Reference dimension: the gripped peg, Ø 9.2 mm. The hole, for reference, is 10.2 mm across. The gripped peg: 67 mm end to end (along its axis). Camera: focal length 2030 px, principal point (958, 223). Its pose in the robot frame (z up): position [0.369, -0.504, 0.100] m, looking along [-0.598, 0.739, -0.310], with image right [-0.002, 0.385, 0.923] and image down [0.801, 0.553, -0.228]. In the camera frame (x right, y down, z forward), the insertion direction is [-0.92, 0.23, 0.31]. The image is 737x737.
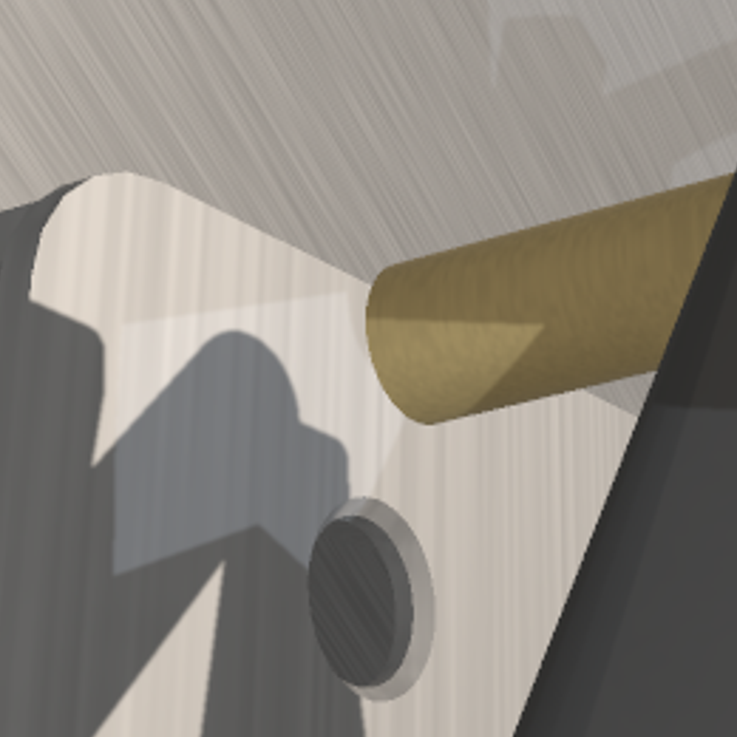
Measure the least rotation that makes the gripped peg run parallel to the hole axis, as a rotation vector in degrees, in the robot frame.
[0, 1, 0]
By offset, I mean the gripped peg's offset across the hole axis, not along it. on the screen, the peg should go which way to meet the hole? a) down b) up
a
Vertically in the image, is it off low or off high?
High
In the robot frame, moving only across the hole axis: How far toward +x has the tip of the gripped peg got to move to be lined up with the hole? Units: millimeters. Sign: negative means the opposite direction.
8.1
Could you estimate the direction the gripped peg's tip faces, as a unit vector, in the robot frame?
[0.01, -0.01, -1.00]
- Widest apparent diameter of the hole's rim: 173 px
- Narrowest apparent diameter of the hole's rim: 105 px
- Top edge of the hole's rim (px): (356, 513)
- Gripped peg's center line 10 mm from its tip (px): (573, 303)
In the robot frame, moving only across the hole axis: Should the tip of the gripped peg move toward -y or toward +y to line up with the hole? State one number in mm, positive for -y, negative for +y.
-12.1
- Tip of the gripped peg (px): (416, 343)
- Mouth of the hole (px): (374, 598)
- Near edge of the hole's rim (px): (321, 614)
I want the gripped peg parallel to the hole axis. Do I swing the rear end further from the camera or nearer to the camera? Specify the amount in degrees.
0.8° nearer
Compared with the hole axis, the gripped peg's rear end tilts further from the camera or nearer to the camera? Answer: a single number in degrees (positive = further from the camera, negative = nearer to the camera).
0.8
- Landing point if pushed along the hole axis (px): (271, 379)
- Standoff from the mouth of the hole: 9.8 mm
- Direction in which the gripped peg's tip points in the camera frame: [-0.93, 0.23, 0.30]
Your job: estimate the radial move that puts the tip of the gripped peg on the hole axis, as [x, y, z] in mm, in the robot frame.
[8.1, 12.1, 0.0]
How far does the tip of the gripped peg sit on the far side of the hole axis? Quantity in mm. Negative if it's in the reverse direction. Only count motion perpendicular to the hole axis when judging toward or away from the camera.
-5.2
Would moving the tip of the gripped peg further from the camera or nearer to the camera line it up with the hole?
Further
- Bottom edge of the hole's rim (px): (392, 683)
